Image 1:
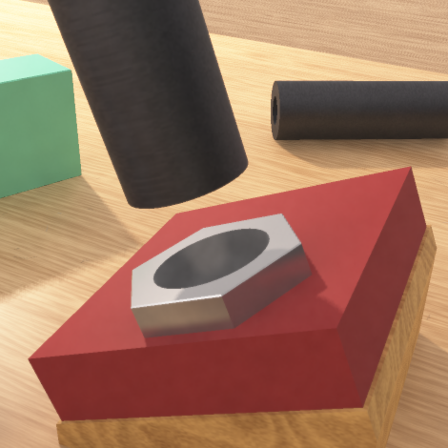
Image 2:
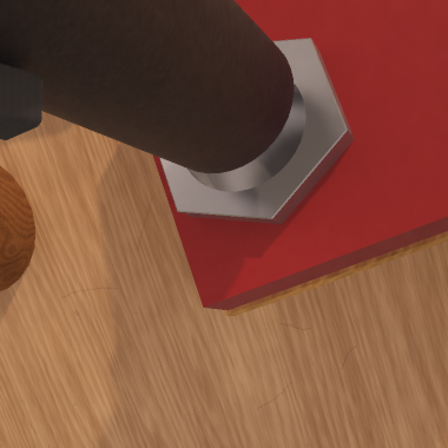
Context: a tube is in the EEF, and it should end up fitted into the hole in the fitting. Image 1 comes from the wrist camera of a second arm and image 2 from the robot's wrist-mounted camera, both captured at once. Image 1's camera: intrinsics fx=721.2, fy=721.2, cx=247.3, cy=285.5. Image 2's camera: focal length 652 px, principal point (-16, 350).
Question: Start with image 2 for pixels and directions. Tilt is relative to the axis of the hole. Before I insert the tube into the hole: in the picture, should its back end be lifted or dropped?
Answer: Lifted
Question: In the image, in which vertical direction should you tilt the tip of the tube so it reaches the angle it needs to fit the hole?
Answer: Down
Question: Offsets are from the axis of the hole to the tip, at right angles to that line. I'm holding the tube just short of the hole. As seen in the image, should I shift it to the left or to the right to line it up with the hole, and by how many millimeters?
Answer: To the left, 2.9 mm
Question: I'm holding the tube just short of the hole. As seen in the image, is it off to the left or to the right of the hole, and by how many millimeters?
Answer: To the right, 2.9 mm
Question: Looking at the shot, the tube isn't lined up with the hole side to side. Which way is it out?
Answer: Right
